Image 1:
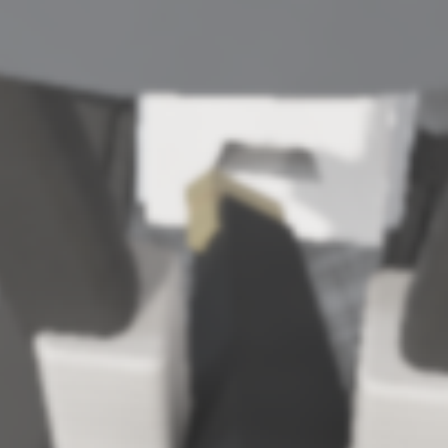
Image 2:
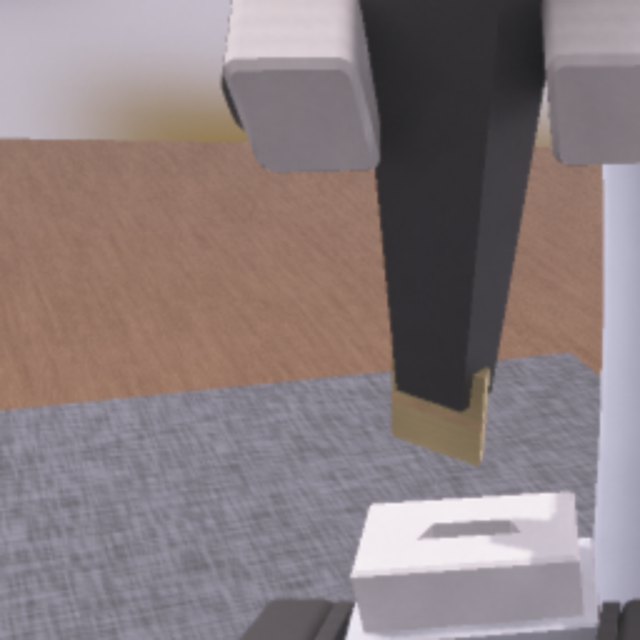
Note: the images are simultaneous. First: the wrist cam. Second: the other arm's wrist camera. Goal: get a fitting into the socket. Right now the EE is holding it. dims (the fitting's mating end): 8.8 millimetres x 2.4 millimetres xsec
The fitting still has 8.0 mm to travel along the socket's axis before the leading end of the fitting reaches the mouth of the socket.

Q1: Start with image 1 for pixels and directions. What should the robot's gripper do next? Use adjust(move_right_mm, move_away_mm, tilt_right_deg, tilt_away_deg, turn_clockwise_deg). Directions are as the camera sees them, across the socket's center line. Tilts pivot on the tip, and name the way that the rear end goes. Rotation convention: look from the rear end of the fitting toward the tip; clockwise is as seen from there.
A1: adjust(1.5, 0.6, -10, -2, -28)
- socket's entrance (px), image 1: [267, 160]
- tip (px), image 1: [239, 196]
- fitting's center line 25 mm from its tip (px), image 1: [261, 390]
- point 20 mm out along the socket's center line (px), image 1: [240, 286]
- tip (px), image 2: [442, 446]
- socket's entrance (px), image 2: [469, 528]
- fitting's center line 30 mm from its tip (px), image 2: [457, 76]
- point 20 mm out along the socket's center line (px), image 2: [439, 314]
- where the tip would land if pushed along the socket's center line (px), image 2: [454, 525]
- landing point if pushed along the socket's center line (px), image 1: [250, 148]
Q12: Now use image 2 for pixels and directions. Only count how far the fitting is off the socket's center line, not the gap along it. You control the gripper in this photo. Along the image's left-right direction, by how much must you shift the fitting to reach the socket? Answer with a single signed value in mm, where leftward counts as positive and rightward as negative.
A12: -1.3 mm
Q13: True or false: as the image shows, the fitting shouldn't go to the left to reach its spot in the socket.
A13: True
